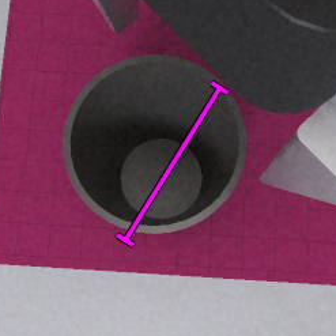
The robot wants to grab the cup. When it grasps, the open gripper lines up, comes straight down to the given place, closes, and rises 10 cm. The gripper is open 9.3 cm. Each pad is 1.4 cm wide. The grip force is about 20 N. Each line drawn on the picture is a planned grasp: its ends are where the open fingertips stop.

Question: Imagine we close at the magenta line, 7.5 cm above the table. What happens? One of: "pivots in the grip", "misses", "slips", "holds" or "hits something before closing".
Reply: holds
